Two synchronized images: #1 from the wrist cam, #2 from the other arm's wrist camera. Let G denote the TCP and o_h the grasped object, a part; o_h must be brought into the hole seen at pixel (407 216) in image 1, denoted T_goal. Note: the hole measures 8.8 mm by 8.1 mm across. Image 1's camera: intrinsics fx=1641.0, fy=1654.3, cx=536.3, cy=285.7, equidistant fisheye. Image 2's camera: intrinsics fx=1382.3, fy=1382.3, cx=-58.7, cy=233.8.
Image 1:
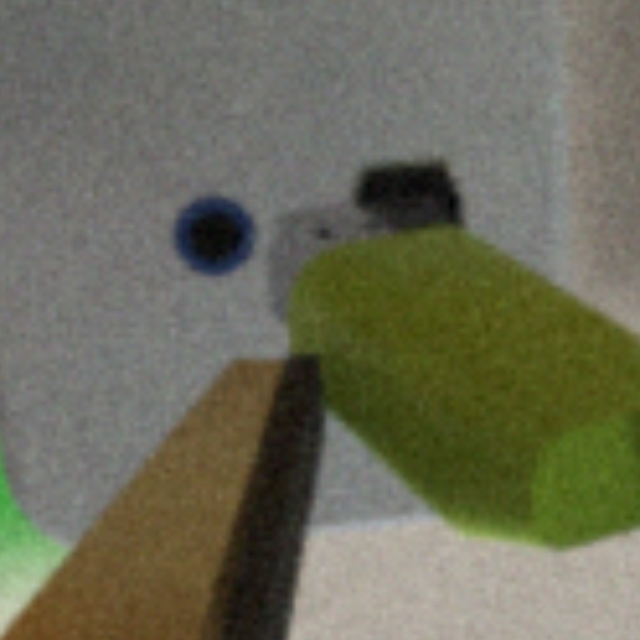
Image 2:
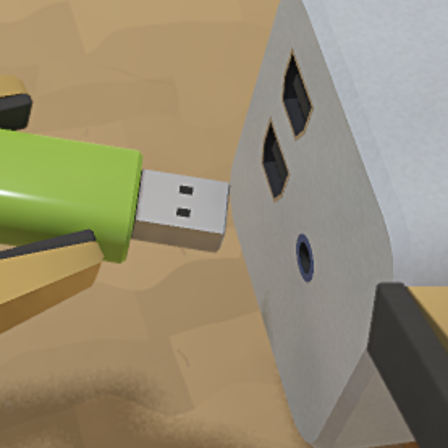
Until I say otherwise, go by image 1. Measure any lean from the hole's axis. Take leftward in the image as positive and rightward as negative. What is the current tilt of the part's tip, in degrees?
19°
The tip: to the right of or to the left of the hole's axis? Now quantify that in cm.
left, 0.73 cm
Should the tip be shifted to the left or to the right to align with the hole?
right
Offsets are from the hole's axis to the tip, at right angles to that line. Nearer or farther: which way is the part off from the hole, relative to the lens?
Nearer
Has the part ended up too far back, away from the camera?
No
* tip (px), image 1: [317, 255]
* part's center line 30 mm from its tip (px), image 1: [523, 413]
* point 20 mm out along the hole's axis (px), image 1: [443, 313]
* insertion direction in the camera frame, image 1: [-0.20, -0.36, 0.91]
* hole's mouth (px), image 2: [274, 164]
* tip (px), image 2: [223, 222]
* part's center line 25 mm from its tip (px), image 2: [39, 192]
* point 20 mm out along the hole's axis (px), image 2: [130, 182]
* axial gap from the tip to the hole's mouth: 0.89 cm
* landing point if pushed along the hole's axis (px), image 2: [287, 214]
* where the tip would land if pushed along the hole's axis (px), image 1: [309, 215]
